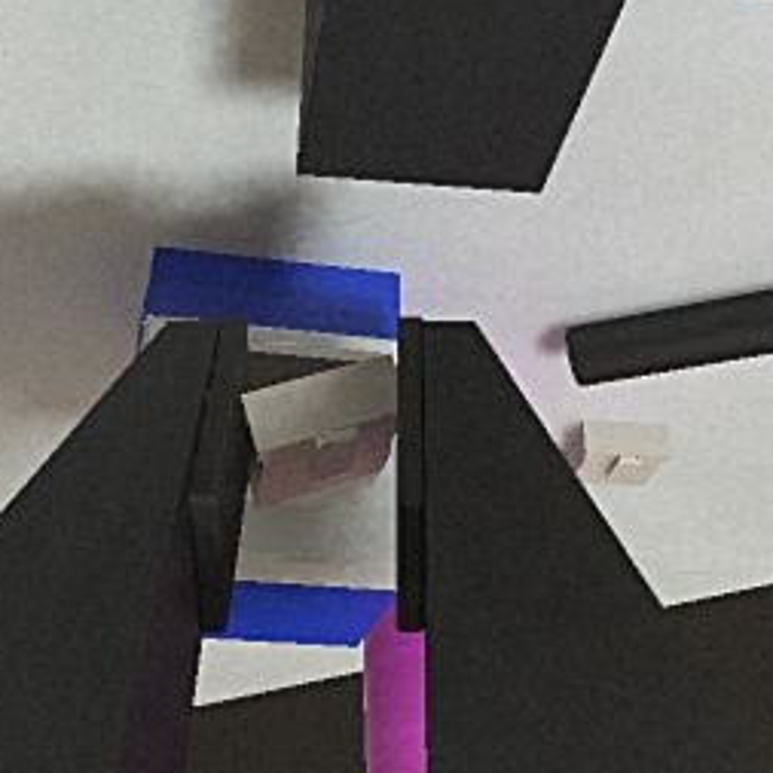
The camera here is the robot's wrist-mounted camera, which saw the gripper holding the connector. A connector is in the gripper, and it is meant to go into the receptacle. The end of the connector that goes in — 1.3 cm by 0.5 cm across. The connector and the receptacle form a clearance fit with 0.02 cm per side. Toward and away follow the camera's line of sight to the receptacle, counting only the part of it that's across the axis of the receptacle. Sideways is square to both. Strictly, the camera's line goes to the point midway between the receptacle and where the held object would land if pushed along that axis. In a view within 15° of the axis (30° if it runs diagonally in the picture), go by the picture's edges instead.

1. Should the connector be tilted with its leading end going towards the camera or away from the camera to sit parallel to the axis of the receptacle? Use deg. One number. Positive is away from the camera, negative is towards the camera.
0
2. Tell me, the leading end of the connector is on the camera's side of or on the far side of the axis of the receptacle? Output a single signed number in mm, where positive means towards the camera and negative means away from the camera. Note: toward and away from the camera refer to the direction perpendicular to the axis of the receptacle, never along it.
8.5
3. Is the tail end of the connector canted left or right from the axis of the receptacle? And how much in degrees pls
6 deg left
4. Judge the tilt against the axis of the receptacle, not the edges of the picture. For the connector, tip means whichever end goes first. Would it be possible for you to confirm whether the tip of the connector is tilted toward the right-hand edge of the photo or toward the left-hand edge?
It is tilted toward the right-hand edge.
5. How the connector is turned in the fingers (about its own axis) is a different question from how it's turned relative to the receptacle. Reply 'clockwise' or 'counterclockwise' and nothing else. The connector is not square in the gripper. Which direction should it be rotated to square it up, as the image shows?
clockwise
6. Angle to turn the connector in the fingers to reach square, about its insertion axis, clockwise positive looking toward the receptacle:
+20°
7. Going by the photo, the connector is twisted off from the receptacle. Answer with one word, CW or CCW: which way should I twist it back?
CW
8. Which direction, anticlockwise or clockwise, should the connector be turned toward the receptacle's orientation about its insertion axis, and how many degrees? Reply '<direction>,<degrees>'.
clockwise,19
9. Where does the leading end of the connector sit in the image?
(312, 466)
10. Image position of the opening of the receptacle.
(311, 381)
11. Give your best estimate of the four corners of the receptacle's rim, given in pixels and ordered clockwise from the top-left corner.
(249, 350), (374, 362), (373, 412), (245, 400)
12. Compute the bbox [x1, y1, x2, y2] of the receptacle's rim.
[245, 350, 374, 412]
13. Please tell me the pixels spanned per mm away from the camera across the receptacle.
9.2
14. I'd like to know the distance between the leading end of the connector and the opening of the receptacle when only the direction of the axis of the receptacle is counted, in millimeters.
1.7
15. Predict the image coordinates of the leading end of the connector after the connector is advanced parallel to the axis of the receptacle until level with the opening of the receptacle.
(309, 472)
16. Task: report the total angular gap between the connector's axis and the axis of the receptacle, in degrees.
6
